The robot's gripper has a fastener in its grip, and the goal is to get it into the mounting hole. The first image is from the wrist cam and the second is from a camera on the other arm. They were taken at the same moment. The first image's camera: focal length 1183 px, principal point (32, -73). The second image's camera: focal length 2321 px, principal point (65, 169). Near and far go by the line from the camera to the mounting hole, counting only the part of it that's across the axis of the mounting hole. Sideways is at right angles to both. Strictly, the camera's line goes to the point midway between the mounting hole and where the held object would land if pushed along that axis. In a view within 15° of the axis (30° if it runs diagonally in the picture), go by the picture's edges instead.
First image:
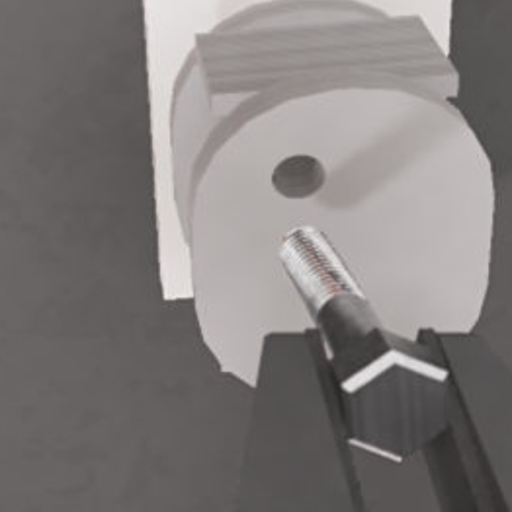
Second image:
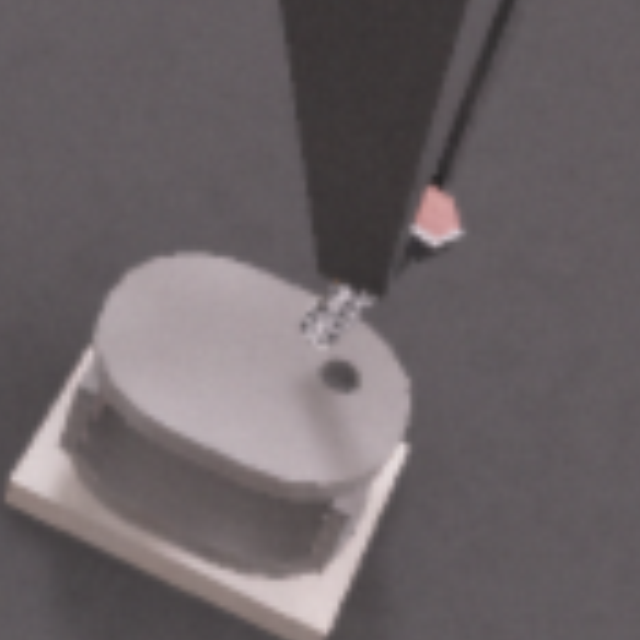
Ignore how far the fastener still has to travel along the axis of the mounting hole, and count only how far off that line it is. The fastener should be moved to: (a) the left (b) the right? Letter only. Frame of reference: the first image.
b

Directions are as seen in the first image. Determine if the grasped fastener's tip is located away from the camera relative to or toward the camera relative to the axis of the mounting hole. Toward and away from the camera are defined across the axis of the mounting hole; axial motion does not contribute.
away

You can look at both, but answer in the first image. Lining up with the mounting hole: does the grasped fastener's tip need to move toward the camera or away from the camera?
toward

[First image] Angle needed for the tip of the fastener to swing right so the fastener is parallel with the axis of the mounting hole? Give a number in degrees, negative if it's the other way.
6

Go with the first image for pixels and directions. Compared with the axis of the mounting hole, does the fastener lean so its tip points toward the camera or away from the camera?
away
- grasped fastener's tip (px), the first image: (304, 248)
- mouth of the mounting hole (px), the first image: (298, 176)
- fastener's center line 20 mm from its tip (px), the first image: (355, 337)
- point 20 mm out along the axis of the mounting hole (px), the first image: (341, 292)
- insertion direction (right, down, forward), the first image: [-0.01, -0.40, 0.92]
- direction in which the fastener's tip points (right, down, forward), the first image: [-0.03, -0.17, 0.98]
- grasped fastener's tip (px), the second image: (317, 330)
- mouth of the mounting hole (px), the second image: (341, 375)
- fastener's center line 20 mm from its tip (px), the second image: (384, 258)
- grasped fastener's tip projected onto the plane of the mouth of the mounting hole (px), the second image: (306, 356)
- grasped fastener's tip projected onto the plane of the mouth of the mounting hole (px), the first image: (293, 217)

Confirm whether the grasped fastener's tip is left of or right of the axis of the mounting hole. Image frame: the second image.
left

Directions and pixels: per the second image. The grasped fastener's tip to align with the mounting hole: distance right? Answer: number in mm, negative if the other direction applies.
6

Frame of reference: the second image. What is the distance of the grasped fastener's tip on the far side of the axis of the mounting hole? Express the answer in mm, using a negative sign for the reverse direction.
1
